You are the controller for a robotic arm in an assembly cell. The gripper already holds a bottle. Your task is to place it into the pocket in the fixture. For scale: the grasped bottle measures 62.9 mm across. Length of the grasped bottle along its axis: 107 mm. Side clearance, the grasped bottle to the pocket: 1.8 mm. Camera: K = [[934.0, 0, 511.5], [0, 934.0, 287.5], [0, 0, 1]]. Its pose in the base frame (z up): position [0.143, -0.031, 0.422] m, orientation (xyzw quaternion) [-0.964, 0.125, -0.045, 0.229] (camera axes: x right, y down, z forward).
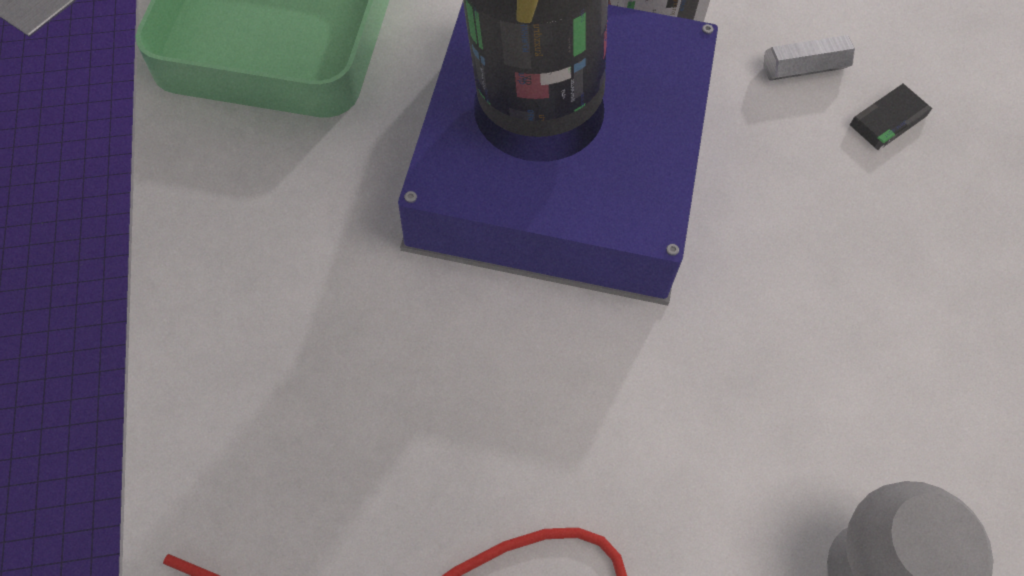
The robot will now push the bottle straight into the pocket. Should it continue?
No. Tilt the bottle's top 6° right, pivoting on its lower end. Then push it straight in.
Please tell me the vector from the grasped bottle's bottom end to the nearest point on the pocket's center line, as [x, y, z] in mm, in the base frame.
[0.0, 0.0, 0.0]
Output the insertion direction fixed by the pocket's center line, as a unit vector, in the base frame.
[0.00, 0.00, -1.00]
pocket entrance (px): x=539, y=107
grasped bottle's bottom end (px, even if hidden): x=540, y=88
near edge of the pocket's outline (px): x=534, y=161
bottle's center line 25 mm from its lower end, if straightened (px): x=543, y=53
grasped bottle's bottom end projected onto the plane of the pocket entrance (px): x=539, y=107
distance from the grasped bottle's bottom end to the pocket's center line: 0.0 mm
